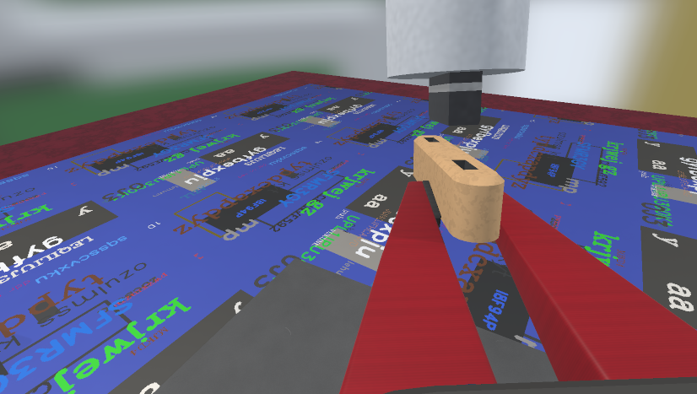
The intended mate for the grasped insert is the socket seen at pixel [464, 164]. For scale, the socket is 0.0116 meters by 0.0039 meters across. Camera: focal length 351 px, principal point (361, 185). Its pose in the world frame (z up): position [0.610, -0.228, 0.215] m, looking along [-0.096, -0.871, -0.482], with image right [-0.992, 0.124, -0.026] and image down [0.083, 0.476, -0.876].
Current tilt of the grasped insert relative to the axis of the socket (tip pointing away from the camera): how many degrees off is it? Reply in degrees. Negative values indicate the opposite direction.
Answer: -2
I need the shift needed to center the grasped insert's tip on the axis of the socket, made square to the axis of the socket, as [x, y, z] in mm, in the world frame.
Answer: [-22.3, -46.4, -10.8]
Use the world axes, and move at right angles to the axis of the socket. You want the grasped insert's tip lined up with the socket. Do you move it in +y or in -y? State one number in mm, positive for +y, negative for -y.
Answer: -46.4
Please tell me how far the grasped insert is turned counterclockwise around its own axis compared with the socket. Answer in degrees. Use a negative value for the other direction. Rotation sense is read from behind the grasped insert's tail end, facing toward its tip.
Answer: -1
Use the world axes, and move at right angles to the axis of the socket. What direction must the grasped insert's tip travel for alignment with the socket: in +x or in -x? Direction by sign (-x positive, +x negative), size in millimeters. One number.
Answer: 22.3
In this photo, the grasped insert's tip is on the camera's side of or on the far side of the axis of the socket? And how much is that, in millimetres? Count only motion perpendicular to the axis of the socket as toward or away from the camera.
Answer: Camera's side, 52.6 mm
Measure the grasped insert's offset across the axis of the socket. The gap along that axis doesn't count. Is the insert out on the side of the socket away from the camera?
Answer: No
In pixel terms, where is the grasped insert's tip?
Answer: (451, 121)
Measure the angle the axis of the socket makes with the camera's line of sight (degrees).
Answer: 77°
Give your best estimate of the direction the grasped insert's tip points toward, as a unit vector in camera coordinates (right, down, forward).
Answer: [0.04, 0.97, 0.25]
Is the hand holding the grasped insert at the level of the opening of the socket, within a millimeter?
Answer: No
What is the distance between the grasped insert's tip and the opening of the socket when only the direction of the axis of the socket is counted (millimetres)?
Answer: 17.3 mm
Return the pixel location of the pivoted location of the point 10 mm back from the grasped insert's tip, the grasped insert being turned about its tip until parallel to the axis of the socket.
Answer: (455, 32)
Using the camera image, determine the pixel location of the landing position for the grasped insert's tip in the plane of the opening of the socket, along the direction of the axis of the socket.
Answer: (444, 250)
